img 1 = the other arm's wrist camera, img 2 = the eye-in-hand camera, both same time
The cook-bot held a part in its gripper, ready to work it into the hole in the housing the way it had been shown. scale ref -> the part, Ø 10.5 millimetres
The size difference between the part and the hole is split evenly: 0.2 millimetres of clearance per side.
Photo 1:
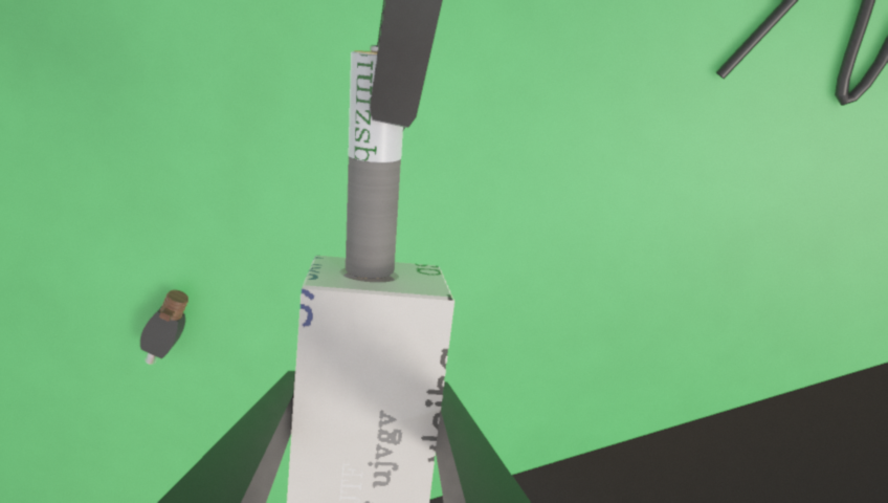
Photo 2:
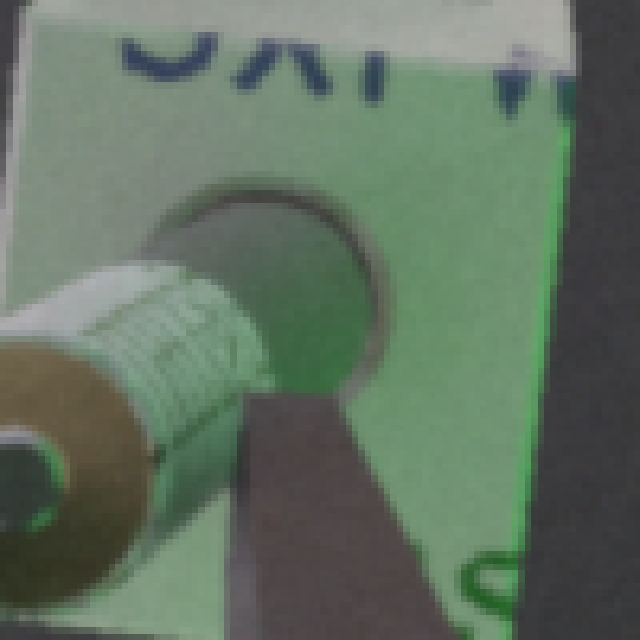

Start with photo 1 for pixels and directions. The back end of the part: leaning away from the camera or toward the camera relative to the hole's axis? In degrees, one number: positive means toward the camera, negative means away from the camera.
8
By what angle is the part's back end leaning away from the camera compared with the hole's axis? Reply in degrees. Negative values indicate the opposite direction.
-8
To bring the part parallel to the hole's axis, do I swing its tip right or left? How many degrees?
left, 3 deg
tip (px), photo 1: [369, 270]
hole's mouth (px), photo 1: [369, 274]
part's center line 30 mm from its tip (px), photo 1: [376, 128]
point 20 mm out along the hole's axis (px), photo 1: [378, 180]
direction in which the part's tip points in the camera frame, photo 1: [-0.08, 0.93, 0.35]
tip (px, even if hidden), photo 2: [262, 309]
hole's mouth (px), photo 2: [261, 305]
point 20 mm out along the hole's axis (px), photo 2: [229, 398]
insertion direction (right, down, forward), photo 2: [0.02, -0.03, 1.00]
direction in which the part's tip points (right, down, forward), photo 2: [0.15, 0.03, 0.99]
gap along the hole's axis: 0.8 mm
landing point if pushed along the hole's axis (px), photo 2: [263, 306]
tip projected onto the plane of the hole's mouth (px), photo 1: [369, 273]
